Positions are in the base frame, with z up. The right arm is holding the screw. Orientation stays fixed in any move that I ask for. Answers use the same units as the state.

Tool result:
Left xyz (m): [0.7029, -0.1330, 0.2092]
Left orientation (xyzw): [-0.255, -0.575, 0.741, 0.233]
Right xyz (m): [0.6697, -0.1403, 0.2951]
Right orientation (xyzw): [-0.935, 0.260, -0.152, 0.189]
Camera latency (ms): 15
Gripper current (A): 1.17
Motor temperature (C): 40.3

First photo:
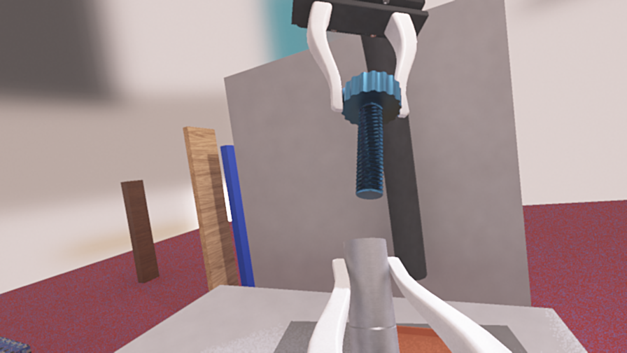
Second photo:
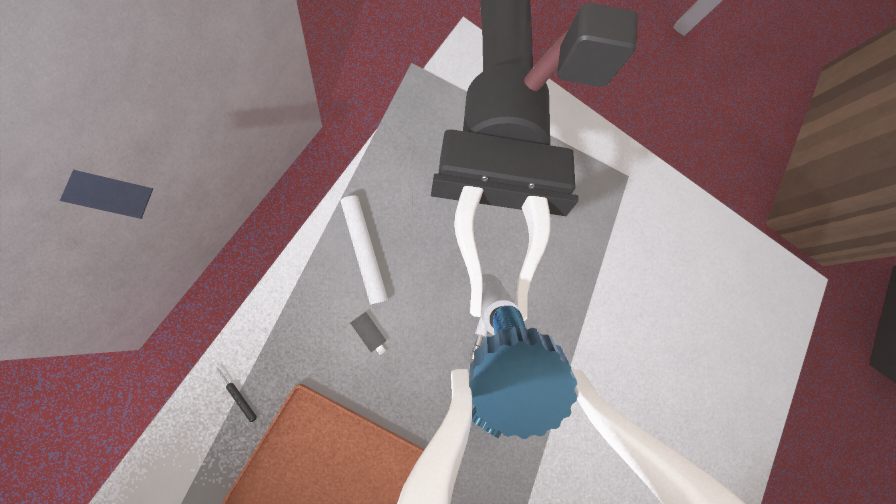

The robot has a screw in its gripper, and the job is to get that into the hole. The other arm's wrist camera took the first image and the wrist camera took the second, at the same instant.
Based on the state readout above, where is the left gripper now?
[0.7029, -0.1330, 0.2092]
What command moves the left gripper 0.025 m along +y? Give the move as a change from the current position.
[0.0000, 0.0250, 0.0000]
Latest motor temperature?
40.3 C
